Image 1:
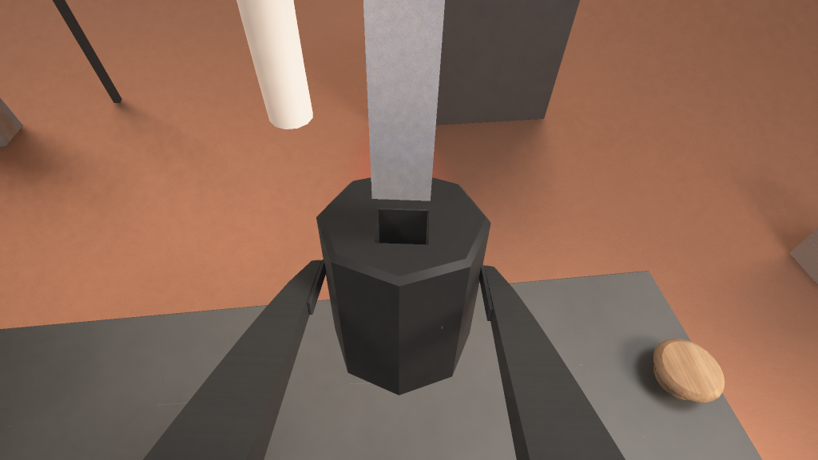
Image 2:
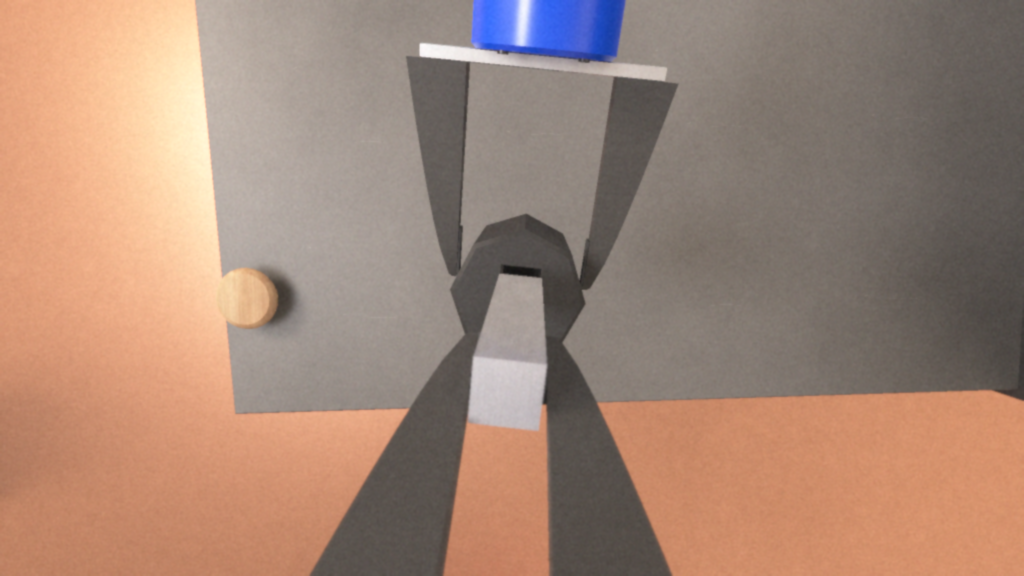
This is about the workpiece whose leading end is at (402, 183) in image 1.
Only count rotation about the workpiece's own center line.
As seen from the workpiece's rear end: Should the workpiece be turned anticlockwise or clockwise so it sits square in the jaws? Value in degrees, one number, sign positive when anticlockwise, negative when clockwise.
4
